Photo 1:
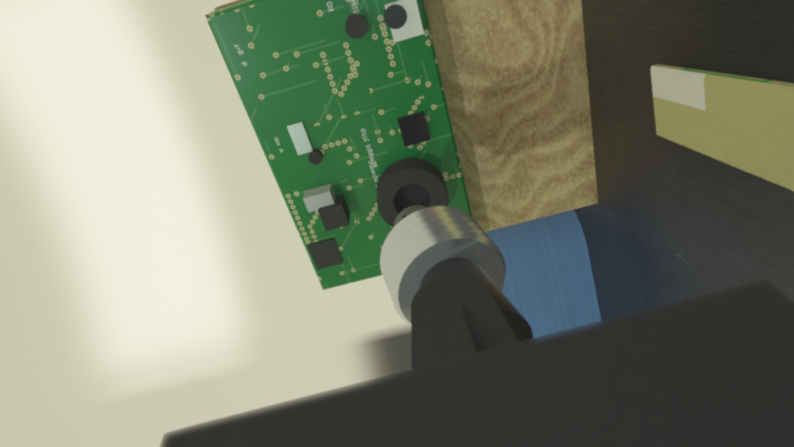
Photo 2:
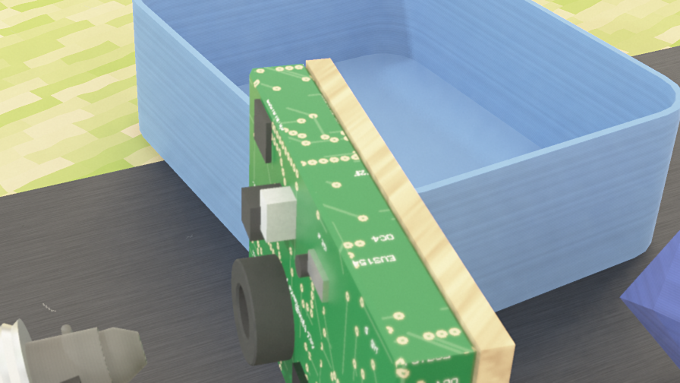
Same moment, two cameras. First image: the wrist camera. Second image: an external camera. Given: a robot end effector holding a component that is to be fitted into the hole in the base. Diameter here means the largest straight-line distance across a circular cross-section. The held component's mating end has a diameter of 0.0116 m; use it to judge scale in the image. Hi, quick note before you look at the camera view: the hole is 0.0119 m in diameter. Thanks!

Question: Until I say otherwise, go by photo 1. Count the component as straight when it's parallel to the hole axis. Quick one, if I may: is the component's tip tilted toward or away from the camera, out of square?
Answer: Away
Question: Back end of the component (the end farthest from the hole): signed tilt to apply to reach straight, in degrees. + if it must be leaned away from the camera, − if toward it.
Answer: 2°
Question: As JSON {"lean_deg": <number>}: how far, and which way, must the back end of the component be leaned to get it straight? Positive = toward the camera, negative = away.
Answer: {"lean_deg": -2}
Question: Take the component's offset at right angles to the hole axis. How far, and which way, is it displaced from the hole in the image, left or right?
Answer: 1 mm left
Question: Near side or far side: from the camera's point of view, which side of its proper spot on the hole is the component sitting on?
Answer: Near side
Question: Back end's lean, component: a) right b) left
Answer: a
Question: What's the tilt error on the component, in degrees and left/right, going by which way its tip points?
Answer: 11° left
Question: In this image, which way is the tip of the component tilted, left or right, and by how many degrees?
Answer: Left, 11 degrees
